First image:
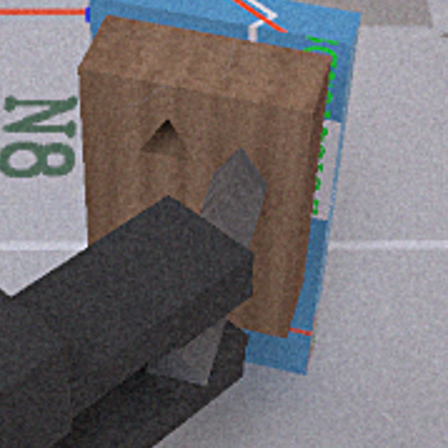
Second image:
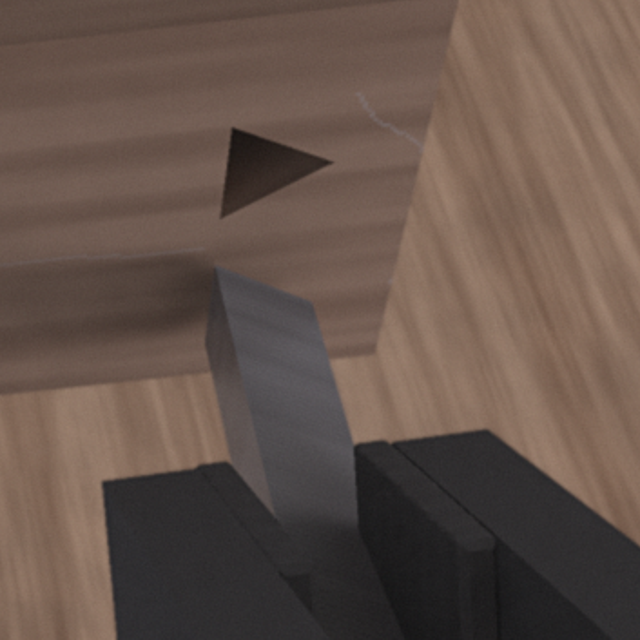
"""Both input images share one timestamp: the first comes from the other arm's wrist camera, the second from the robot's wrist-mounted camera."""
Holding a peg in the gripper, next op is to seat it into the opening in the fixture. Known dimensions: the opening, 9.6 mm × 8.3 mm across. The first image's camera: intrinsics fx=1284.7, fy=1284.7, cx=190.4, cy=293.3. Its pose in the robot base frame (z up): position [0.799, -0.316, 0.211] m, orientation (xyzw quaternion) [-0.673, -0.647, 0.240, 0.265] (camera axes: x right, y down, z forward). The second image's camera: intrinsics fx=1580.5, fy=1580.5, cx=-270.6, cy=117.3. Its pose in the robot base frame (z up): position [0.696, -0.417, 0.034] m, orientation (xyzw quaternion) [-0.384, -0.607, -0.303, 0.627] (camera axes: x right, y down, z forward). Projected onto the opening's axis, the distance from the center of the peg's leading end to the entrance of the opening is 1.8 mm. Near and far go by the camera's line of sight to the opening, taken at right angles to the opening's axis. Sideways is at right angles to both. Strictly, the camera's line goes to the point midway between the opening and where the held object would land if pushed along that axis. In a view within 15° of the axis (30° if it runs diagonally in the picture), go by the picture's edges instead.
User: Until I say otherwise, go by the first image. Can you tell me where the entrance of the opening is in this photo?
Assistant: (167, 143)
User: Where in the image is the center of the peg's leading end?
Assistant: (240, 168)
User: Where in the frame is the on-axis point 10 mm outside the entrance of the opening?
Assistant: (149, 183)
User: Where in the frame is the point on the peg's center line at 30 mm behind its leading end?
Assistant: (192, 315)
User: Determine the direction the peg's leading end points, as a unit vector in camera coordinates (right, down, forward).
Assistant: [0.26, -0.78, 0.56]
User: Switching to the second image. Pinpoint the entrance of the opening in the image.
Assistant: (262, 170)
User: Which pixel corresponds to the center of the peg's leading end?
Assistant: (243, 303)
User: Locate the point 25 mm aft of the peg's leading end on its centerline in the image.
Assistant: (311, 572)
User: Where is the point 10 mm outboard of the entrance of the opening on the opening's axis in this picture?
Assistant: (304, 263)
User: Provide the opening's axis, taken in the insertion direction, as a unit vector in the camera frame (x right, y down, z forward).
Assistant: [-0.05, -0.64, 0.77]
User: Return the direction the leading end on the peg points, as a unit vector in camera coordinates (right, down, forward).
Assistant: [0.06, -0.65, 0.75]
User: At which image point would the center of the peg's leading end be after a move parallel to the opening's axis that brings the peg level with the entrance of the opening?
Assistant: (237, 287)
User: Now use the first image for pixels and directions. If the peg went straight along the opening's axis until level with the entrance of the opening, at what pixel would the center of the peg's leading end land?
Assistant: (243, 161)
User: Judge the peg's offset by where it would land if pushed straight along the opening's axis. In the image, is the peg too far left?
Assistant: No
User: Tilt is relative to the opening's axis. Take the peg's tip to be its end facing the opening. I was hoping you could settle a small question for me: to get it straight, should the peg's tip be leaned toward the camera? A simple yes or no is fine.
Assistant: No
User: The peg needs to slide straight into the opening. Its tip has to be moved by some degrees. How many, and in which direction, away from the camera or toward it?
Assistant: 6 degrees, away from the camera.
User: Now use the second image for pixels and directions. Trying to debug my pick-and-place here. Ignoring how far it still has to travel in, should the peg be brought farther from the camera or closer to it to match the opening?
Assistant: Closer
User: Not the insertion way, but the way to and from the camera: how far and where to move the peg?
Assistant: 11.8 mm closer to the camera
